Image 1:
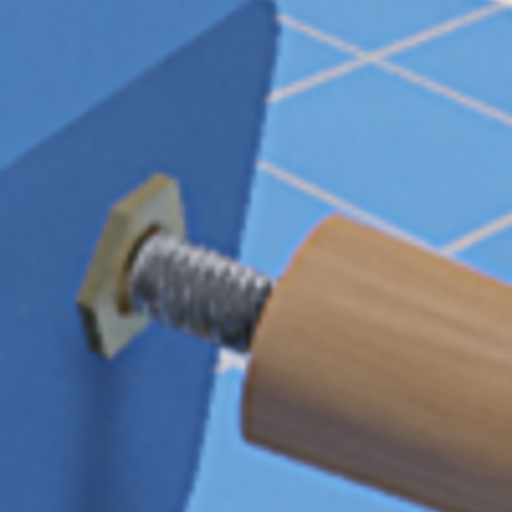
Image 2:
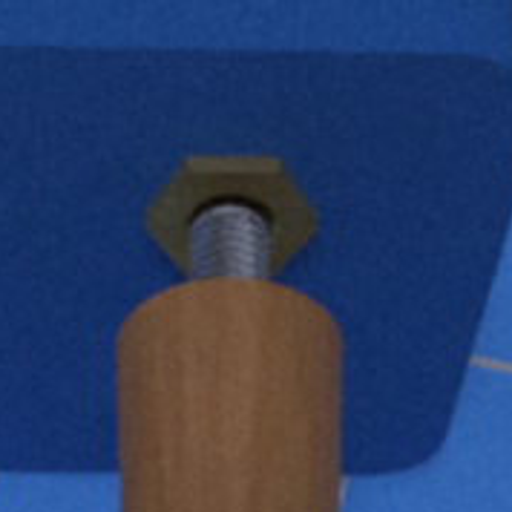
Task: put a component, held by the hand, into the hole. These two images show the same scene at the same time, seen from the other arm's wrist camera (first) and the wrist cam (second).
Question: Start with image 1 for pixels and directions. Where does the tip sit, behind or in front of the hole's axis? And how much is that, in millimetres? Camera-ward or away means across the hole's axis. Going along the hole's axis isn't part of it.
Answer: 0.3 mm in front
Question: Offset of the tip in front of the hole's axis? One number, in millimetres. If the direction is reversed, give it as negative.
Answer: +0.3
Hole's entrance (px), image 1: (141,269)
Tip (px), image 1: (146,272)
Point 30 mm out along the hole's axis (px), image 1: (388,367)
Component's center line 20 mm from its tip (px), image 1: (308,335)
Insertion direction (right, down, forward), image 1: [-0.81, -0.34, 0.47]
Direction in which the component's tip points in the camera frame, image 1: [-0.82, -0.34, 0.47]
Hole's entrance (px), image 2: (231,228)
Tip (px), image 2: (229,232)
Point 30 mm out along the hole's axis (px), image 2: (231,431)
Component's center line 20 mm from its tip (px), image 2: (229,364)
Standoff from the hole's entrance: 0.7 mm
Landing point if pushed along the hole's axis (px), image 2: (229,227)
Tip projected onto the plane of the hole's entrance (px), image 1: (140,270)
